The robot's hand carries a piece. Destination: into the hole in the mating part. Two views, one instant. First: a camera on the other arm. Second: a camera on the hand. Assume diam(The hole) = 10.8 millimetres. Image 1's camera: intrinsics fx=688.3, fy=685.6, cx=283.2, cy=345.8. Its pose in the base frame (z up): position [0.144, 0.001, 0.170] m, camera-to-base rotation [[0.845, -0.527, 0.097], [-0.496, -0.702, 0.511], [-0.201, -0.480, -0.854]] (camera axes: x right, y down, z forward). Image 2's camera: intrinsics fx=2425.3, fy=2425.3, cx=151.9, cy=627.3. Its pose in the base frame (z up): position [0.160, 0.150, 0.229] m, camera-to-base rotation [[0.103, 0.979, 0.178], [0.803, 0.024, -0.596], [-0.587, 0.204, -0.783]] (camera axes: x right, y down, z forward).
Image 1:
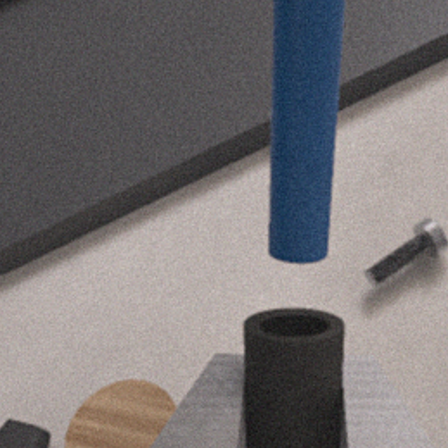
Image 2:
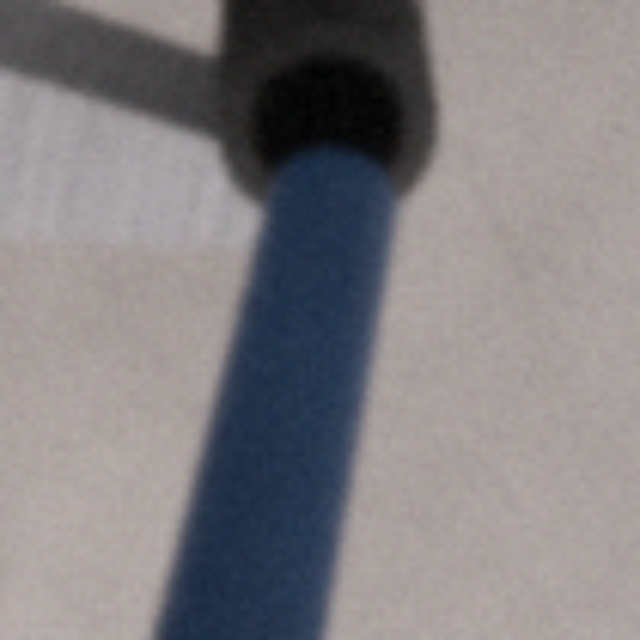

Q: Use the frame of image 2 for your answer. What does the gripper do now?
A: Tilt the piece's tail end 7° to the right, pivoting on its leading end. Then slide it straight in.
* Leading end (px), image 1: (298, 252)
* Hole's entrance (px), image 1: (294, 323)
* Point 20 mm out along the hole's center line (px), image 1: (295, 193)
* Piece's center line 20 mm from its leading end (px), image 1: (304, 113)
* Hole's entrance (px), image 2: (327, 129)
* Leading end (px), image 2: (331, 211)
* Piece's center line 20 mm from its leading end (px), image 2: (297, 367)
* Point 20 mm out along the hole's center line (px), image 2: (335, 269)
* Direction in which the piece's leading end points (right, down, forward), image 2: [0.16, -0.61, 0.78]
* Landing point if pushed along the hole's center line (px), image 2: (327, 136)
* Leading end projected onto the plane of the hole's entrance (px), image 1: (297, 323)
